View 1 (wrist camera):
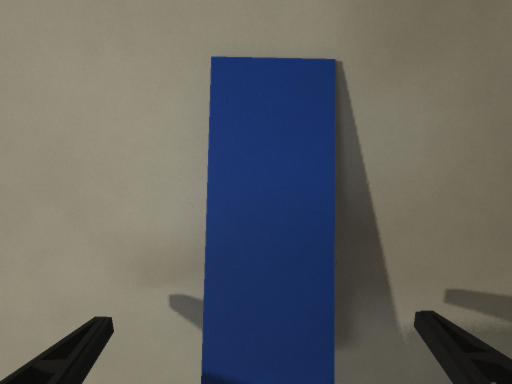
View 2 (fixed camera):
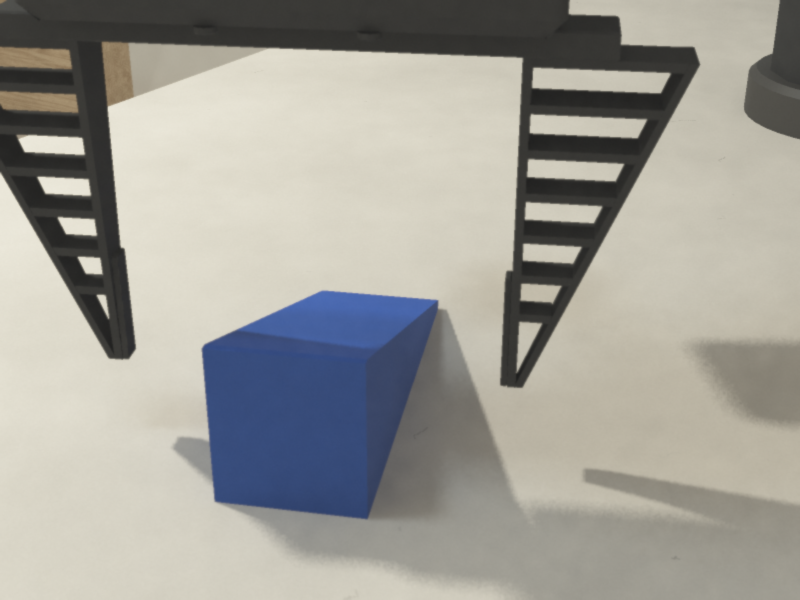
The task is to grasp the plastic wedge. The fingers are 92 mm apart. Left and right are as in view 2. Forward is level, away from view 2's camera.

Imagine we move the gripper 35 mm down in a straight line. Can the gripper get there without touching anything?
No.
